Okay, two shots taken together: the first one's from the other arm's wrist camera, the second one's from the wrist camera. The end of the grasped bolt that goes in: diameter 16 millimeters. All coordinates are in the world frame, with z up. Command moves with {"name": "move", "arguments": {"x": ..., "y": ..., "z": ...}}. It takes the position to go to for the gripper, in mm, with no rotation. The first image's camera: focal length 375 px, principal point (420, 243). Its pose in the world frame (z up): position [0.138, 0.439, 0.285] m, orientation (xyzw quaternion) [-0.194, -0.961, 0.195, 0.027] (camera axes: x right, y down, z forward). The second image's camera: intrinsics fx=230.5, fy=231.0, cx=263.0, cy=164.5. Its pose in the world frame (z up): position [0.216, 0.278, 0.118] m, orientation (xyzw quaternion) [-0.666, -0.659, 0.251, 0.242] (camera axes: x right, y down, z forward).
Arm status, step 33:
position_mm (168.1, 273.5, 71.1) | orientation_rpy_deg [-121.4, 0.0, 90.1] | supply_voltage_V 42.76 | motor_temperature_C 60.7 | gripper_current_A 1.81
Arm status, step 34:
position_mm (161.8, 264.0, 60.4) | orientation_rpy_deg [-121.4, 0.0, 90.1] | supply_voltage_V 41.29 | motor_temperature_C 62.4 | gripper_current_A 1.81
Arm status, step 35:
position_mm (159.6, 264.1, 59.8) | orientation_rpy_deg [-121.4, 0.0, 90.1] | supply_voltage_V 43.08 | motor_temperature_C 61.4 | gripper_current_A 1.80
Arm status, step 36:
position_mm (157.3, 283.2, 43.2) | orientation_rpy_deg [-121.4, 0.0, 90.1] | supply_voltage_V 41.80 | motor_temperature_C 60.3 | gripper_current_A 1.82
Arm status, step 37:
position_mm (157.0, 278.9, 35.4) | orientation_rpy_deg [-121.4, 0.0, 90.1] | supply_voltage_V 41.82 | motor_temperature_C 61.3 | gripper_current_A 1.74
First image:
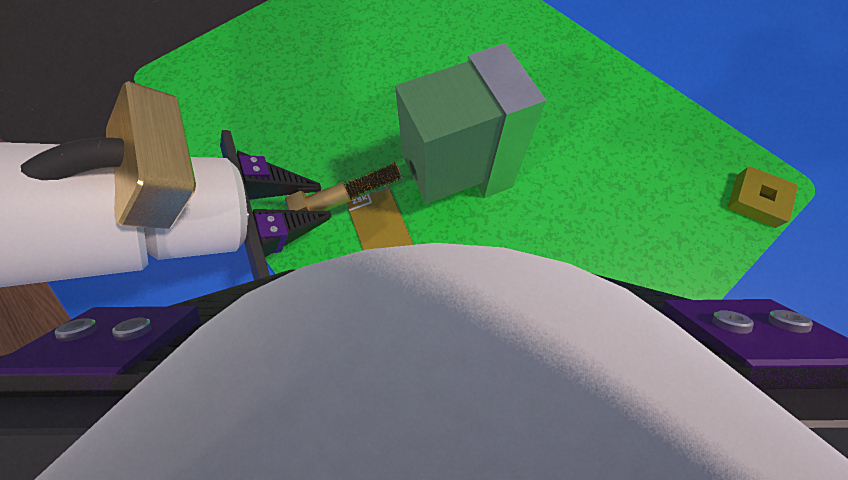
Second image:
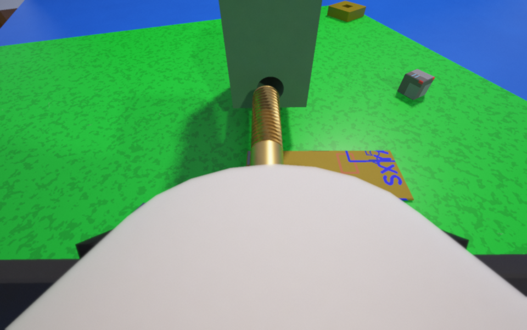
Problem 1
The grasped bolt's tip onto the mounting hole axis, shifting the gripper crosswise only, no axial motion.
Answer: {"name": "move", "arguments": {"x": 157.0, "y": 281.9, "z": 33.5}}
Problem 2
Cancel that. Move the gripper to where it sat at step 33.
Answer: {"name": "move", "arguments": {"x": 168.1, "y": 273.5, "z": 71.1}}
